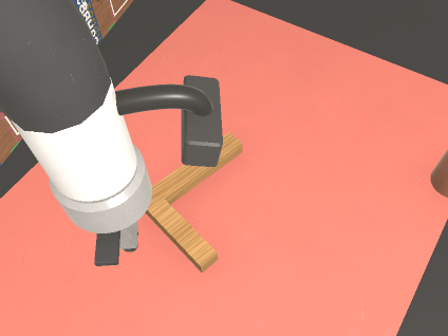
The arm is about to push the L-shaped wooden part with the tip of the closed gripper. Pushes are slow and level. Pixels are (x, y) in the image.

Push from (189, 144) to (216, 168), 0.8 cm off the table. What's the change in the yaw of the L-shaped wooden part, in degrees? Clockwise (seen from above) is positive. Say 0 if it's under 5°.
21
